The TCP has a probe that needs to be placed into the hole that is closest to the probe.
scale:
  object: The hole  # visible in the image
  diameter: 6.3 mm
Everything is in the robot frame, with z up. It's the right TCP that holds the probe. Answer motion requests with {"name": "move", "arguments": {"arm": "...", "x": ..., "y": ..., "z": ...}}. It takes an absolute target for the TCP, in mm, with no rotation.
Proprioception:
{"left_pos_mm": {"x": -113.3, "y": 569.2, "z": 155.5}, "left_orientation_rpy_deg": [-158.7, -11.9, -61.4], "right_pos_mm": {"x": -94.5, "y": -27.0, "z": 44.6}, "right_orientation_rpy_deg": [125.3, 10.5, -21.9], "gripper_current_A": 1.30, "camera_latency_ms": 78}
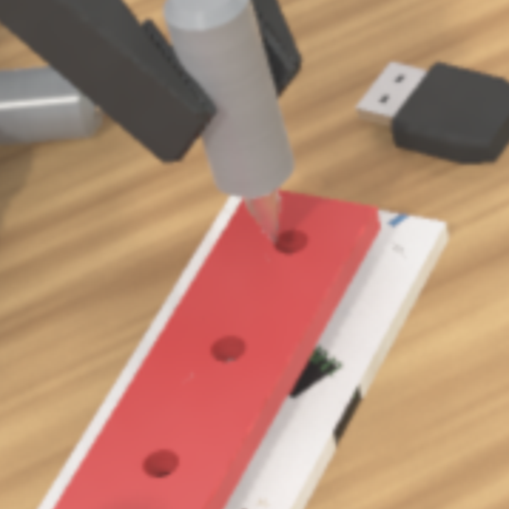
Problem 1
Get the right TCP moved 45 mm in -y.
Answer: {"name": "move", "arguments": {"arm": "right", "x": -94.5, "y": -72.0, "z": 44.6}}
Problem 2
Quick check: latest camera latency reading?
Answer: 78 ms
